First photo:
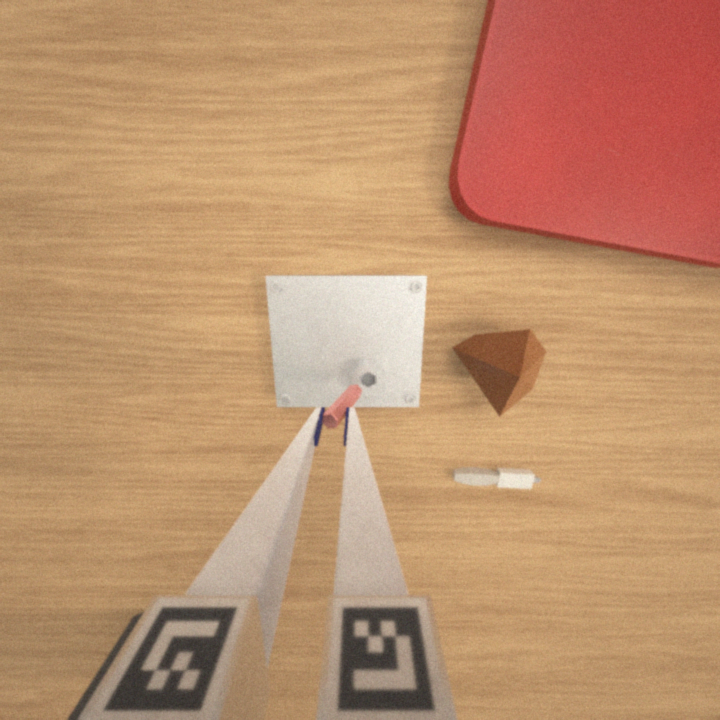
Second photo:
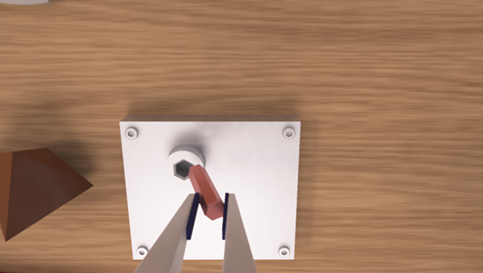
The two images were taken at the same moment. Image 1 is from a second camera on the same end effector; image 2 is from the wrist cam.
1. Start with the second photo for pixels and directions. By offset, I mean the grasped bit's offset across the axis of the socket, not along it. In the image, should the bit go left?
Yes

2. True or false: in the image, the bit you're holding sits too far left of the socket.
False

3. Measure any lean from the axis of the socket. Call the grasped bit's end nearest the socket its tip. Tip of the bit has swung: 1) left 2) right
1

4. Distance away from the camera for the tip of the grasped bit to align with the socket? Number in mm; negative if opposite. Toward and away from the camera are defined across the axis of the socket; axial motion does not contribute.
+4.6

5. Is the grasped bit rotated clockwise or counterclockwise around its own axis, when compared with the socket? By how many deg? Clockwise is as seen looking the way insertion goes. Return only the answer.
Clockwise, 15 deg
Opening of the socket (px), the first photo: [368, 380]
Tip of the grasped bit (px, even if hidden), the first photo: [355, 390]
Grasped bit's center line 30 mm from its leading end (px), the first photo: [335, 414]
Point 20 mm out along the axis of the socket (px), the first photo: [369, 395]
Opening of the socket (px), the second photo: [183, 169]
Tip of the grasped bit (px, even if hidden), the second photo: [196, 171]
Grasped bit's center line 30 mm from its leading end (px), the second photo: [211, 203]
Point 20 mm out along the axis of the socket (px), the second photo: [176, 188]
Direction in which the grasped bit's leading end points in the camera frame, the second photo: [-0.29, -0.30, 0.91]
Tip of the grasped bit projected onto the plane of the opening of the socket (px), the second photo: [198, 165]
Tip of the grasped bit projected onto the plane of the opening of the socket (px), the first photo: [355, 384]

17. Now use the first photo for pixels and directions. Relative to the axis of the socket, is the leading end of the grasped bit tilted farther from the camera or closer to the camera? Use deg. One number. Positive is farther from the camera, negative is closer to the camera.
+1

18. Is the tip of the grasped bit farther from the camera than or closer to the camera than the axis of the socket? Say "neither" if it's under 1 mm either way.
Farther

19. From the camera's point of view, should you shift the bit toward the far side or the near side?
The near side
